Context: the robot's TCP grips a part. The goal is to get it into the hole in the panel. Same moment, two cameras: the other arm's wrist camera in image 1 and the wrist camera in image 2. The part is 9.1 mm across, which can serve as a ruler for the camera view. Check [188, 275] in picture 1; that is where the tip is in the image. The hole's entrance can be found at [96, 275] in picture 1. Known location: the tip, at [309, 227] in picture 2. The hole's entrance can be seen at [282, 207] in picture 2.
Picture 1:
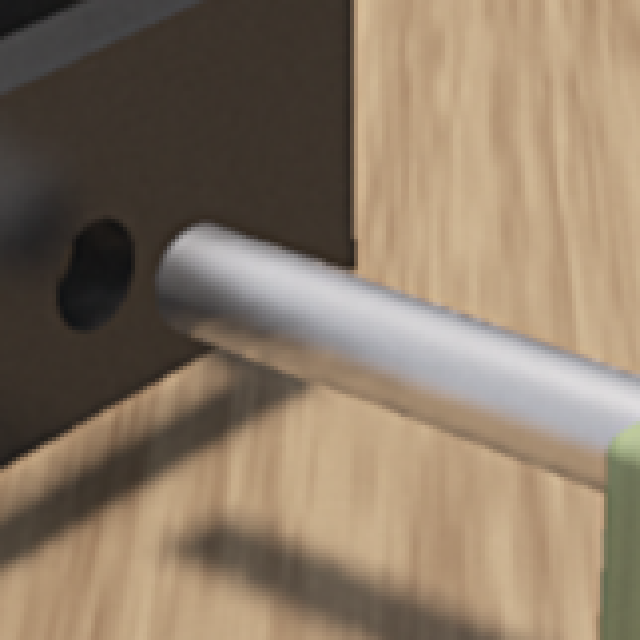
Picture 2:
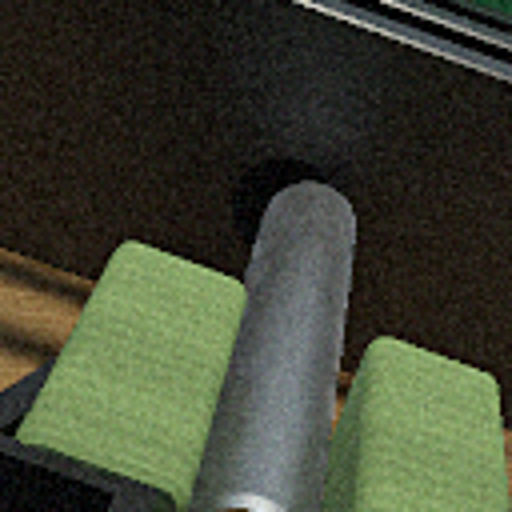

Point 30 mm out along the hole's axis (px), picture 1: [380, 373]
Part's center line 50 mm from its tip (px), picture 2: [269, 413]
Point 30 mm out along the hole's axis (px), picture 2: [271, 302]
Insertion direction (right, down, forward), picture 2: [-0.07, -0.08, 0.99]
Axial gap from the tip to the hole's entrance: 8.2 mm
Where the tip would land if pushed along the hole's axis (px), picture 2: [311, 204]
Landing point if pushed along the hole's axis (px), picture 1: [115, 251]
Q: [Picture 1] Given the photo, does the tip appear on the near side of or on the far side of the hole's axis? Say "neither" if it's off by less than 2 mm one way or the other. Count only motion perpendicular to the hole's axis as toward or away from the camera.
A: neither
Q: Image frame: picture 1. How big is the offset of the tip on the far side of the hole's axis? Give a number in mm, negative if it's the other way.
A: 1.4
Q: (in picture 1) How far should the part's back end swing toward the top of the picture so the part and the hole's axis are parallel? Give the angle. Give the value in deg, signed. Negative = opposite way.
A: 1
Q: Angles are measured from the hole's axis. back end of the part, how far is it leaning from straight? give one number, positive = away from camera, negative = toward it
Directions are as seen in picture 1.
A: -2°
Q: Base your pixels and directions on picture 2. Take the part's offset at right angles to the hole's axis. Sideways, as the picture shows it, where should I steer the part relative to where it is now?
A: Further left
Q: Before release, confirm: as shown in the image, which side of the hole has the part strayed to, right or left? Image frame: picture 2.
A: Right
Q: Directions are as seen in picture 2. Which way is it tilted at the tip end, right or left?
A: right
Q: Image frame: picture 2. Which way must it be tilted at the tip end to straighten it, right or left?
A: left
